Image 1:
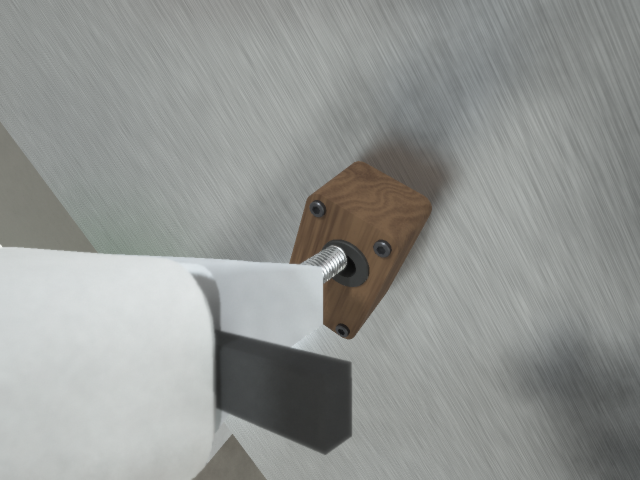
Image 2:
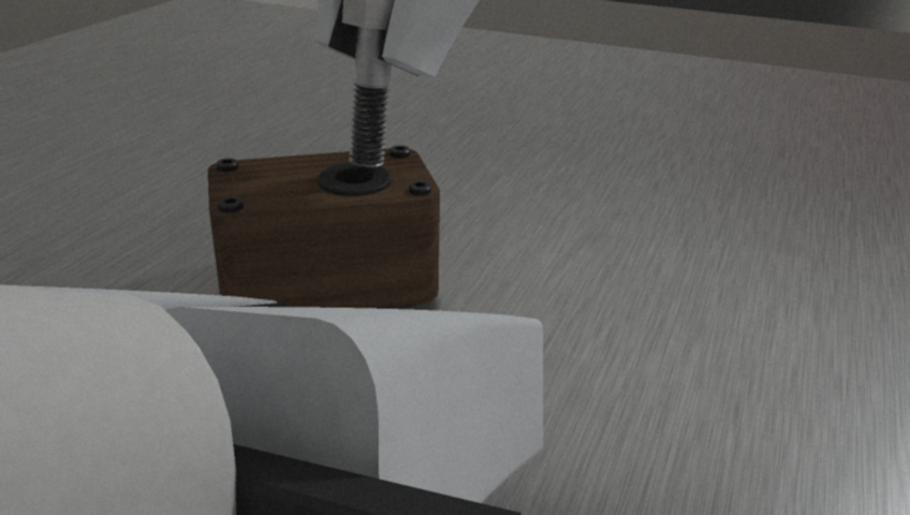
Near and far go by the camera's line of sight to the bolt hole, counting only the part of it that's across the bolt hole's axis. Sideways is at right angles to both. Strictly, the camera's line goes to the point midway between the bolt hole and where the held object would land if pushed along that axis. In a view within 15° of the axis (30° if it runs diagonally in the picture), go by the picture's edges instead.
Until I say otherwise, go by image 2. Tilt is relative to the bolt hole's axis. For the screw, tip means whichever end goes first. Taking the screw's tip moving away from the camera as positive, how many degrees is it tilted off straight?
-7°
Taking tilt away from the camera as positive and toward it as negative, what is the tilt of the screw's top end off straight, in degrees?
+7°
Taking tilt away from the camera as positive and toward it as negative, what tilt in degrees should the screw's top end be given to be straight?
-7°
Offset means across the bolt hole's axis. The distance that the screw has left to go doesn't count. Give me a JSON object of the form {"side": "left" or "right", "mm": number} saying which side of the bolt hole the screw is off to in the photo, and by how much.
{"side": "right", "mm": 3}
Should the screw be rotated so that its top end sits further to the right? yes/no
no
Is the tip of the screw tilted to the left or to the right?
The tip is tilted to the left.
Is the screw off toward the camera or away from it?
away
